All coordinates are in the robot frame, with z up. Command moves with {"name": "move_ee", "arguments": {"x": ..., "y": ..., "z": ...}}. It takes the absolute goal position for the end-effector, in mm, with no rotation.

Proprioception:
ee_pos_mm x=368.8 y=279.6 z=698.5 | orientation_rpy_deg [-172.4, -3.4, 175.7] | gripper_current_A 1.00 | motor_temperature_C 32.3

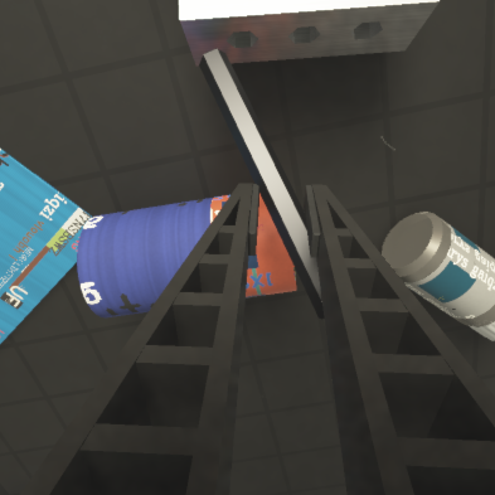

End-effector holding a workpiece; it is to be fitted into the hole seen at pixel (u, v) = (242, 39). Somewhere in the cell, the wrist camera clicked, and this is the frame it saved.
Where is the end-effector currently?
x=368.8 y=279.6 z=698.5
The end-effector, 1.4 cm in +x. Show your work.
Now at x=368.8 y=279.6 z=698.5
Move by x=14.0 y=0.0 z=0.0
x: 368.8 + 14.0 = 382.8
y: 279.6 + 0.0 = 279.6
z: 698.5 + 0.0 = 698.5
Final answer: {"name": "move_ee", "arguments": {"x": 382.8, "y": 279.6, "z": 698.5}}
